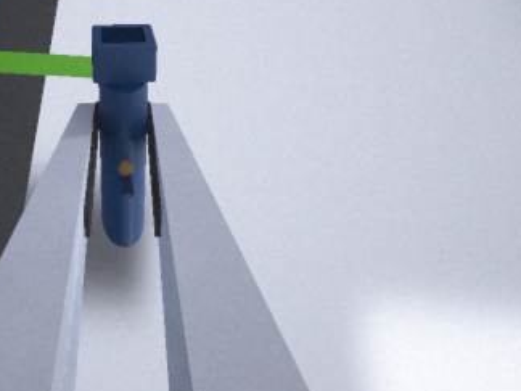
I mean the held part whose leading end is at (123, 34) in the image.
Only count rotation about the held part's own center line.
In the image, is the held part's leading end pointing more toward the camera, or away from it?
Toward
